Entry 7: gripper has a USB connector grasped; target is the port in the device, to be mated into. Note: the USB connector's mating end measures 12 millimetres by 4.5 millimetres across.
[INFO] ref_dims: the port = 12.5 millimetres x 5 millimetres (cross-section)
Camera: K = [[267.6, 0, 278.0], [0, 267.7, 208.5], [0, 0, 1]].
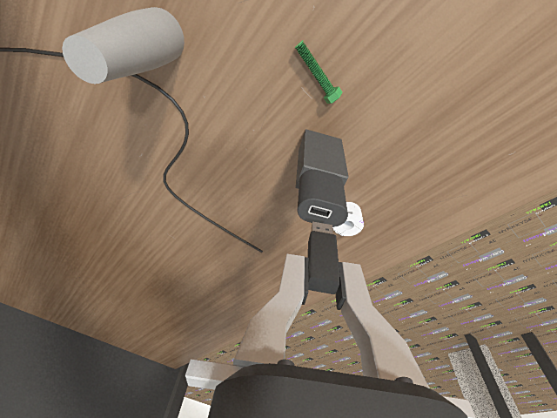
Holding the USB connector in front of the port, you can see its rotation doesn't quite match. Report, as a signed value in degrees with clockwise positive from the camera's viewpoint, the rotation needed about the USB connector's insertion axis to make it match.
+7 degrees
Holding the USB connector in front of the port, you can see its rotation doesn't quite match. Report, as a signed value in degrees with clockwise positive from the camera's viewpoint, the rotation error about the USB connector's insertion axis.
-7 degrees
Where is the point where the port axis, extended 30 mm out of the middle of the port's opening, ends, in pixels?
(321, 246)
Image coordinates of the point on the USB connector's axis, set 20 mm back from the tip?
(322, 248)
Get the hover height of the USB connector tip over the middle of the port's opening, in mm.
12.6
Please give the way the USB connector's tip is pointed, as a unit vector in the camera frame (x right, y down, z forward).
[0.12, -0.54, 0.83]
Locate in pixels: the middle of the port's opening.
(320, 211)
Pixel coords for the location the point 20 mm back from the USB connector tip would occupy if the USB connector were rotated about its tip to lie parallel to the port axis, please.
(322, 251)
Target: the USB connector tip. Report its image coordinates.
(321, 226)
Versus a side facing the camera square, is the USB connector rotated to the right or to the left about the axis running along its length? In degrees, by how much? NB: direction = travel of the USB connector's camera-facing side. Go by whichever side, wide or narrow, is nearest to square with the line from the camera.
13° right
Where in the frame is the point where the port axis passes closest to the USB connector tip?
(320, 225)
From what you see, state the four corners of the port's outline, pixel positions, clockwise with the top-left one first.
(311, 206), (330, 211), (328, 217), (309, 212)
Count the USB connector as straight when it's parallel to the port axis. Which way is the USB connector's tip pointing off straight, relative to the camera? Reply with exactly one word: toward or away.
away
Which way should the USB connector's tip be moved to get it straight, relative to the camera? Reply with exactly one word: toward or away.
toward
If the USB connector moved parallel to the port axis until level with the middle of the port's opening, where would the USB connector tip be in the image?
(321, 212)
